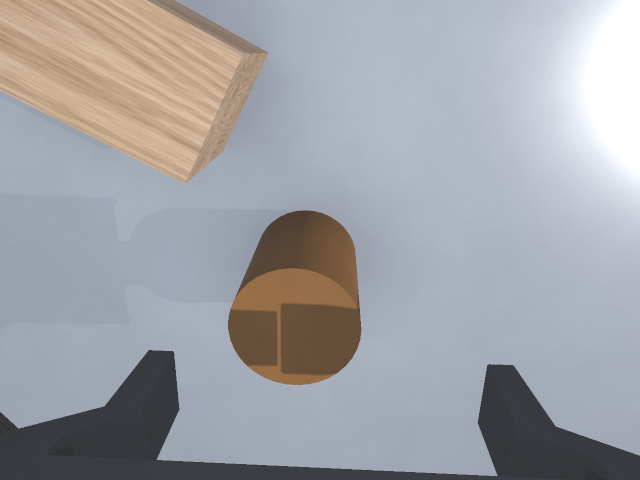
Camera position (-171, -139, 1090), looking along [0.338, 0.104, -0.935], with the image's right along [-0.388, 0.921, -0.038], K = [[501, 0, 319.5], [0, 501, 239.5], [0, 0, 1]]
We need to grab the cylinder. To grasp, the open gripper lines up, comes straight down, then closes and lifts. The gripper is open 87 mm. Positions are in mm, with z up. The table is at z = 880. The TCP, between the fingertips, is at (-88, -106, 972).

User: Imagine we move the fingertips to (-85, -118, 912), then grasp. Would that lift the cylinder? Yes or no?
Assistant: Yes

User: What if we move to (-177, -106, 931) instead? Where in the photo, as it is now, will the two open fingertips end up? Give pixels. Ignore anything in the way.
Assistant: (302, 73) and (592, 80)

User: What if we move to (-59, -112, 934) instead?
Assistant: (169, 372) and (401, 382)

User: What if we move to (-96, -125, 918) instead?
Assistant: (178, 258) and (409, 267)

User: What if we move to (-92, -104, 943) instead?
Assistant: (209, 322) and (468, 332)

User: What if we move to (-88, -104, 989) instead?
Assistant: (160, 424) and (504, 440)

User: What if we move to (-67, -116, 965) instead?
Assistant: (132, 409) and (413, 421)
